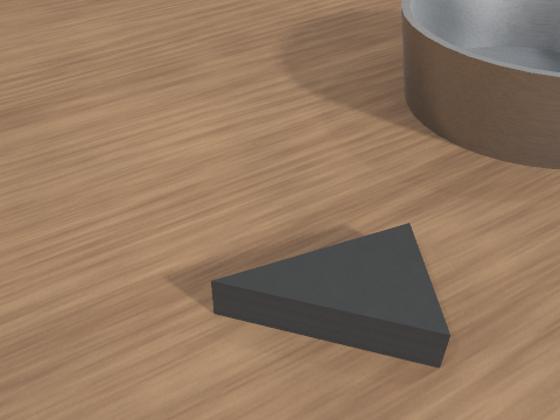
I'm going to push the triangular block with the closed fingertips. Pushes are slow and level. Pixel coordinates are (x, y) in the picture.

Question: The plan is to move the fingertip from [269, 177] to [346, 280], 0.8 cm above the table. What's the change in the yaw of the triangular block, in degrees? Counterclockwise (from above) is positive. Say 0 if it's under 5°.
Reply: 0
